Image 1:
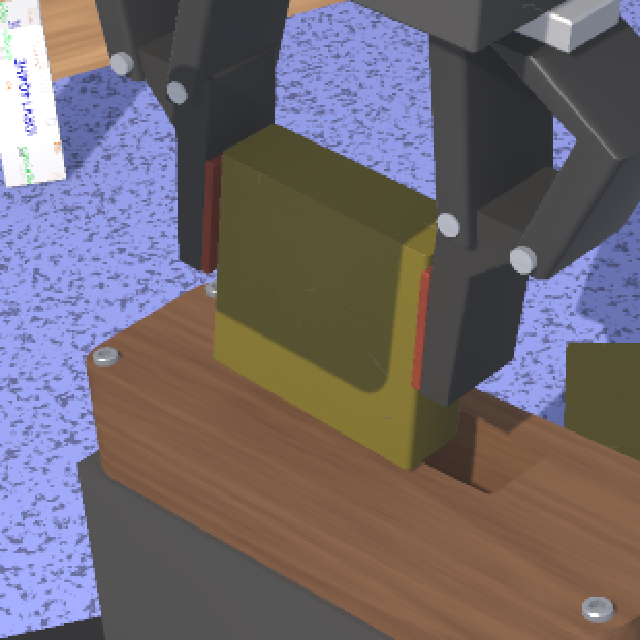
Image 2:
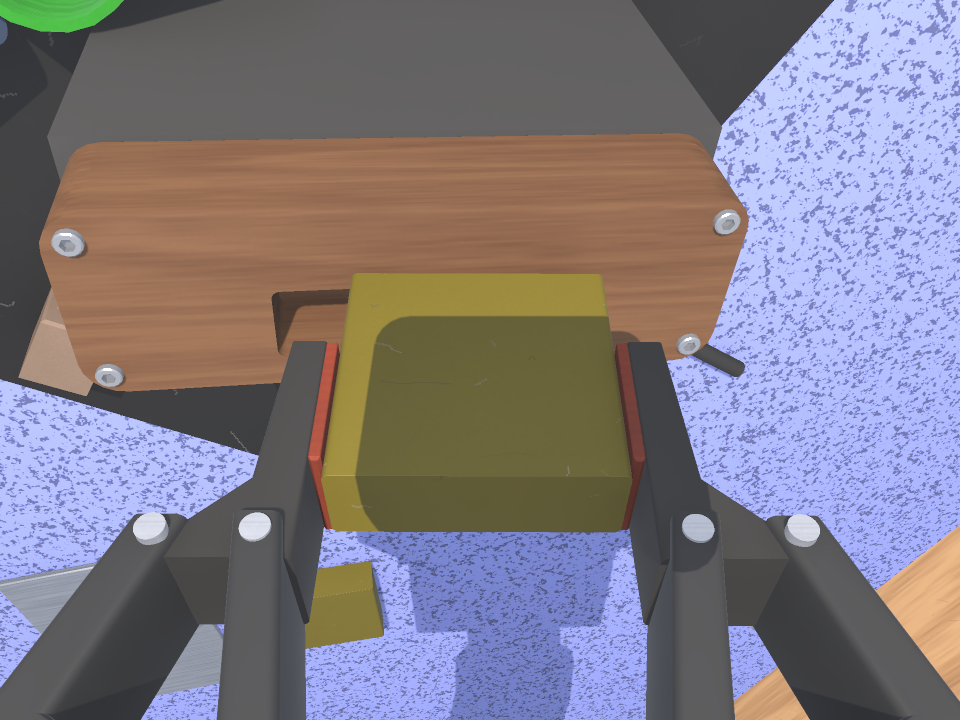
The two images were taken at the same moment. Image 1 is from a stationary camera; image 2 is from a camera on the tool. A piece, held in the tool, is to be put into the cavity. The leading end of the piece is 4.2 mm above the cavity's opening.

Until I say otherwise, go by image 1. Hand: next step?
Tilt the piece's rear end 9° to the left and 3° further from the camera, pivoting on its leading end. Twist it 4° clockwise, as seen from its rear end. Move the piece 16 mm to the right and 6 mm nearer to the camera. Then slide it straight in.
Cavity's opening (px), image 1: [417, 425]
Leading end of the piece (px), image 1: [332, 394]
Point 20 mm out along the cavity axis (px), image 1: [409, 336]
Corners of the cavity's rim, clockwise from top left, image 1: [292, 399], [351, 360], [551, 452], [491, 496]
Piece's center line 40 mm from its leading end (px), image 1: [345, 221]
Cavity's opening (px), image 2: [398, 319]
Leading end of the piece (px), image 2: [477, 304]
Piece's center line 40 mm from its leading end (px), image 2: [476, 466]
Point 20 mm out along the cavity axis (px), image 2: [406, 387]
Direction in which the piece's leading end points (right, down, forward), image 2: [0.00, -0.73, 0.68]
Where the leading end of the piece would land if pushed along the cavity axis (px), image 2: [474, 290]
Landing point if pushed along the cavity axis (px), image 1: [334, 412]
